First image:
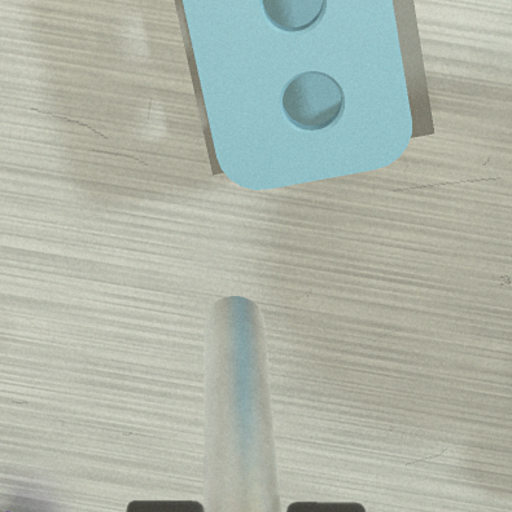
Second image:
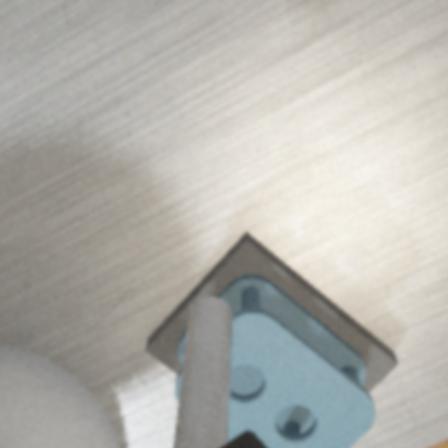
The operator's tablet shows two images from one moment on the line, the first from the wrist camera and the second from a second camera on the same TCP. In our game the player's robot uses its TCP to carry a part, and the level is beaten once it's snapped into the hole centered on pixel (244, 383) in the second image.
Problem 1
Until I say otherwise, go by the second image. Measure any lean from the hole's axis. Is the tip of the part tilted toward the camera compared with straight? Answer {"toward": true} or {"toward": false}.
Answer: {"toward": true}
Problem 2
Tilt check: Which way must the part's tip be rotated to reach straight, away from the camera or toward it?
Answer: The tip must be rotated 3° away from the camera.
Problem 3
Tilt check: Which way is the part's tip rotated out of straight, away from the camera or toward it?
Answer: The tip is rotated 3° toward the camera.
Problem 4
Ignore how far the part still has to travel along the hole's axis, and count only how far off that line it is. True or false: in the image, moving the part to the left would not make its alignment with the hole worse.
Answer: False
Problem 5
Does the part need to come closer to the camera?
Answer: No.
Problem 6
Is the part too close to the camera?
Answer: Yes.
